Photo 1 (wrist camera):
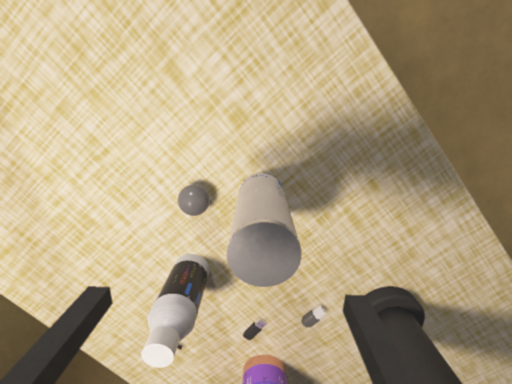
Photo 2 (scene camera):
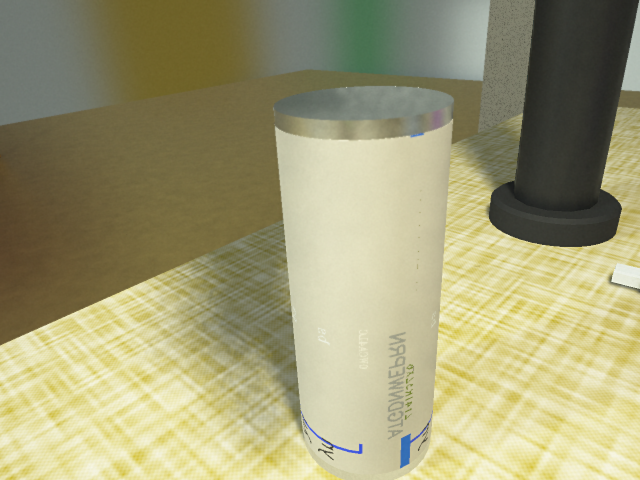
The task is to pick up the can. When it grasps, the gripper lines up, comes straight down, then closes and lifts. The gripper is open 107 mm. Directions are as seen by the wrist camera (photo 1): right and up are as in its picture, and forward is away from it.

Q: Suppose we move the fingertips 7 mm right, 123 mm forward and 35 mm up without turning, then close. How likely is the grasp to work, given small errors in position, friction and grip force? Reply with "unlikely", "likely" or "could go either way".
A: likely

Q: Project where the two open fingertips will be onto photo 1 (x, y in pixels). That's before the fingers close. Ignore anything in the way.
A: (193, 205) and (306, 209)

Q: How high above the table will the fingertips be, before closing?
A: 66 mm
